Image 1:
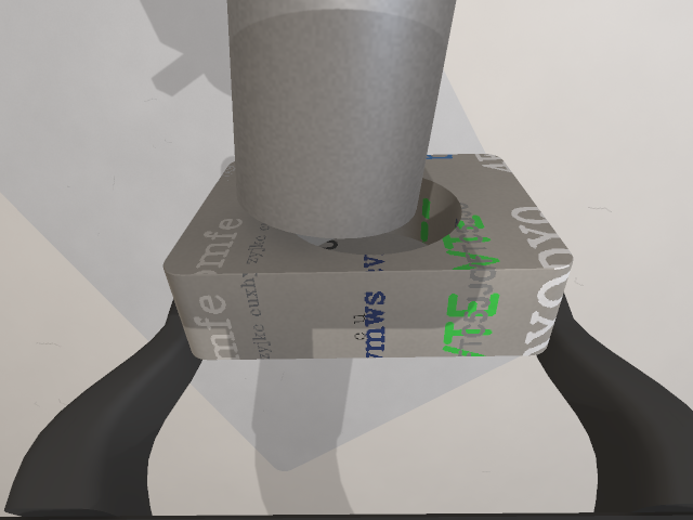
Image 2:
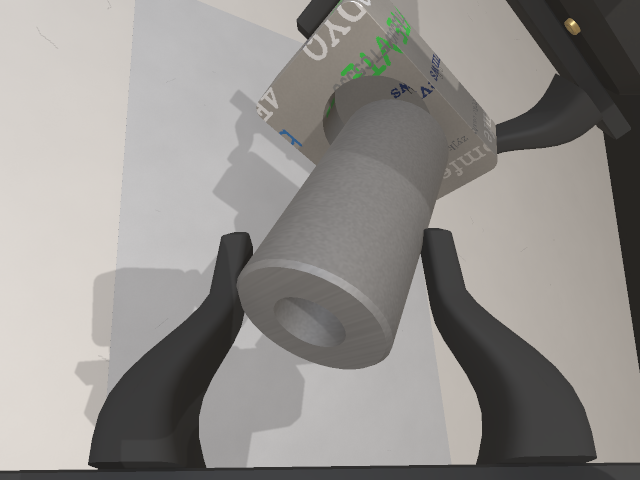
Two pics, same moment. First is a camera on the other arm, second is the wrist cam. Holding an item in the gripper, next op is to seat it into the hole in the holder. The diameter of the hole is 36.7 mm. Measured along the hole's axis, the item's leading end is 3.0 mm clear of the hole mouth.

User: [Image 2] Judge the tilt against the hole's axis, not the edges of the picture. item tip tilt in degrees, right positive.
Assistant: 7
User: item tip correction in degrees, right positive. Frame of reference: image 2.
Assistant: -7
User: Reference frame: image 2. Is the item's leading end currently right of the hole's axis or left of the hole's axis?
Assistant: right
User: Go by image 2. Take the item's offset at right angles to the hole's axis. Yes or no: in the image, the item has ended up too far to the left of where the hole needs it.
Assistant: No
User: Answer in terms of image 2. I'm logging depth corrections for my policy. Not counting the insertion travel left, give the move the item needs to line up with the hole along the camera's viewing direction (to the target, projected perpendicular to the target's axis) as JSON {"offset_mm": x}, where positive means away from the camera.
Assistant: {"offset_mm": -4.8}
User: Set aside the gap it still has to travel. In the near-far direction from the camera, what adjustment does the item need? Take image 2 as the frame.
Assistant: Move it nearer the camera.
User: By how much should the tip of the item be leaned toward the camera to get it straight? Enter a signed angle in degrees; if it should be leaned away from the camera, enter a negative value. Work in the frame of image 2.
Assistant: 2°
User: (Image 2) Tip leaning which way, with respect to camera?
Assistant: Away from the camera.
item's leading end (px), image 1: (328, 194)
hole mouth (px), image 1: (372, 205)
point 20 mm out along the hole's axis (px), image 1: (371, 108)
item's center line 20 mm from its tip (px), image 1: (335, 92)
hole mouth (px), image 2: (375, 128)
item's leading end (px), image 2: (393, 151)
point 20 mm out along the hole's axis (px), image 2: (364, 164)
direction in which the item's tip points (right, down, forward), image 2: [0.36, -0.65, 0.67]
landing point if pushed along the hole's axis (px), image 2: (394, 146)
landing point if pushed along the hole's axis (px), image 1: (329, 207)
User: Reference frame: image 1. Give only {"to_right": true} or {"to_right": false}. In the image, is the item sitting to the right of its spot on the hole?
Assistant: {"to_right": false}
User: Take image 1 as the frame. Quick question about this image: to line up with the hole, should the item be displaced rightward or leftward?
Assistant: It should be displaced rightward.
